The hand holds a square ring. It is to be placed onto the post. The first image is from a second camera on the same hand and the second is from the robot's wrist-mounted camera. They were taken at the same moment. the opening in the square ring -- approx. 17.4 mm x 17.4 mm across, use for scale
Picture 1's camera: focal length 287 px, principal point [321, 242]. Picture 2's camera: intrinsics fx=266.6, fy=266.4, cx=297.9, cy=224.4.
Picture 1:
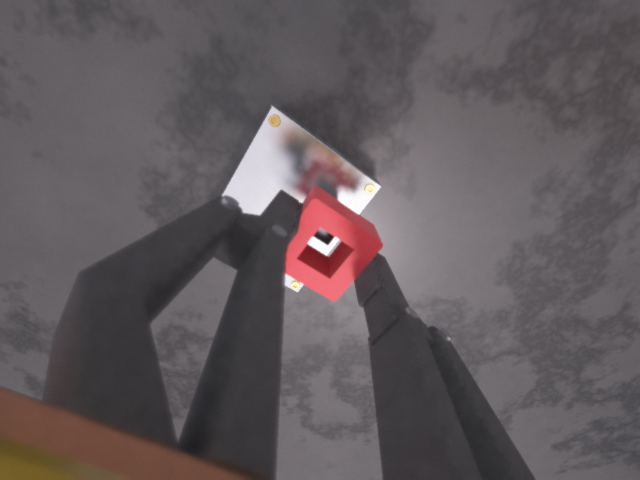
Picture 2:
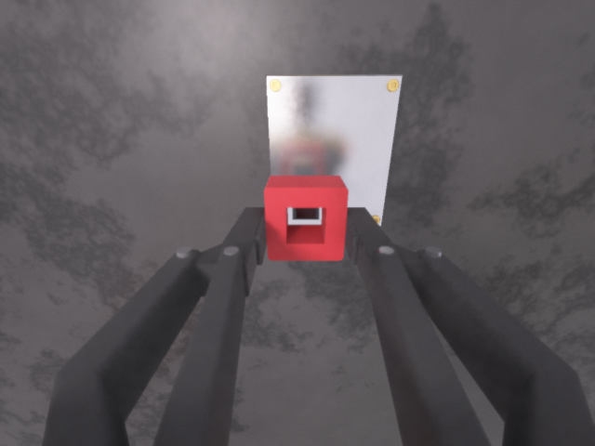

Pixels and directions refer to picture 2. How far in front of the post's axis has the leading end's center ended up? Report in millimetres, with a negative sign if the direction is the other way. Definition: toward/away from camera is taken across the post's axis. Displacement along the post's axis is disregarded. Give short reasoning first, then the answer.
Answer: Picture 2: leading end at [304, 209], post at [305, 208]
Picture 1: leading end at [324, 234], post at [324, 229]
Let g be the gap along the axis, d the offset away from picture 2's camera, and s the offset to the right in picture 2
s ≈ -0.6 mm
In picture 2 it looks 0.3 mm out along the axis: 0.36 g + 0.93 d + 0.01 s = 0.3
In picture 1 it looks 2.5 mm out along the axis: 0.38 g - 0.78 d - 0.5 s = 2.5
Solving: g = 3.6 mm, d = -1.1 mm
Answer: 1.1
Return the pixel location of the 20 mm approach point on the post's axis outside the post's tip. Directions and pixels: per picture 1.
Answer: [325, 246]
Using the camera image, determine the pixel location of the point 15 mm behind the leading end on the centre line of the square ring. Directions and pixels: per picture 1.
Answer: [325, 247]
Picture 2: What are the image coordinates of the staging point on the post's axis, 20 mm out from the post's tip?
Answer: [307, 224]
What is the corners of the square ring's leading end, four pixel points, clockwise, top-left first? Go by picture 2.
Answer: [268, 175], [341, 175], [337, 239], [271, 239]
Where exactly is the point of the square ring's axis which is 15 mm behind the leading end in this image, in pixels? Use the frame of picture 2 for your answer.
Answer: [305, 220]
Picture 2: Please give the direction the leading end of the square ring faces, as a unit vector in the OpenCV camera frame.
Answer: [0.00, -0.42, 0.91]
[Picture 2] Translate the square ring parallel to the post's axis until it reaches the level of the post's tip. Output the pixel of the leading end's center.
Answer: [304, 206]
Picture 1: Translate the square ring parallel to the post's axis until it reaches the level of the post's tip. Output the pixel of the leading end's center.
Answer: [324, 231]
